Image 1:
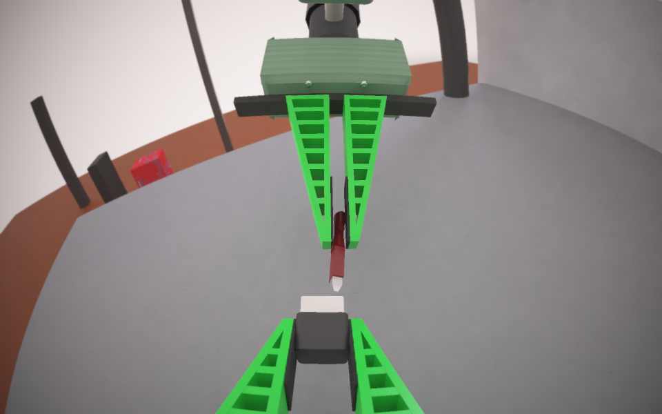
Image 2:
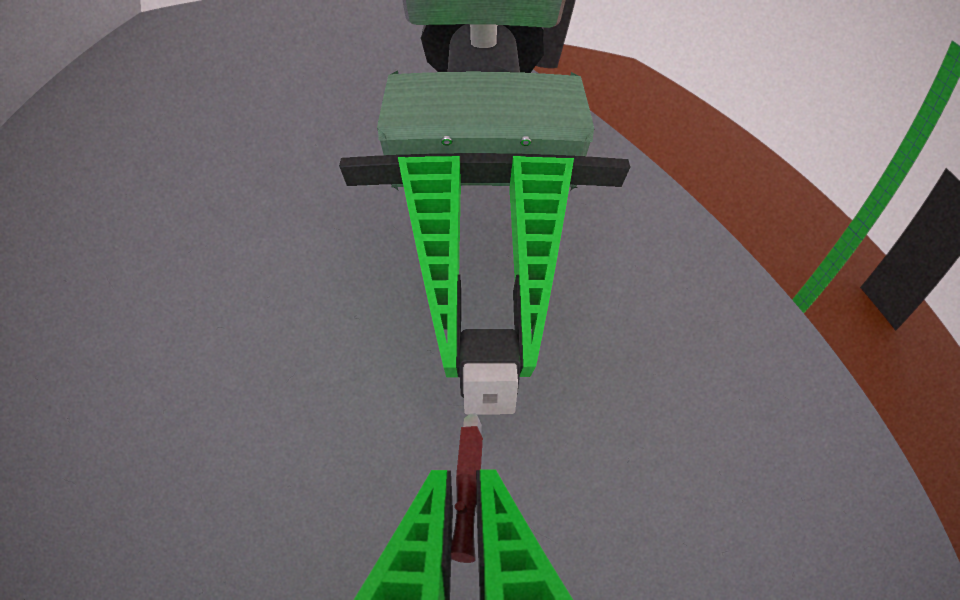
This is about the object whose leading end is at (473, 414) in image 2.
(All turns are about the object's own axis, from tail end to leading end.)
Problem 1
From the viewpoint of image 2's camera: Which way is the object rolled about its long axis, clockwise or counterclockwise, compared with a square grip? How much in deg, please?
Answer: counterclockwise, 15 degrees
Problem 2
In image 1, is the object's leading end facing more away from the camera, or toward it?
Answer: toward
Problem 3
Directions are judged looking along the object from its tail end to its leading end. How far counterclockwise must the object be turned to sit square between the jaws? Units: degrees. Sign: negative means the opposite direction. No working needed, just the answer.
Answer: -15
